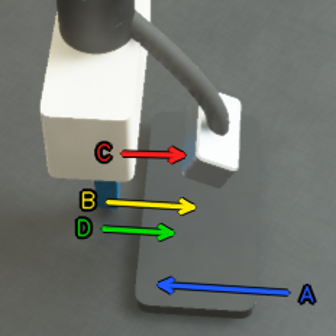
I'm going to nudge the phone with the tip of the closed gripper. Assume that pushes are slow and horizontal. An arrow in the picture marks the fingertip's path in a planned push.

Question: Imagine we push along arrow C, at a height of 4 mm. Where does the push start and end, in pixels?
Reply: From [123, 153] to [182, 155]

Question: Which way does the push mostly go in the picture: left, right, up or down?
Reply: right

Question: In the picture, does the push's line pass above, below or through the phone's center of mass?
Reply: Above it

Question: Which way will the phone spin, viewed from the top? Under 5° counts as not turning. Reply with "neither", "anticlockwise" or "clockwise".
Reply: clockwise
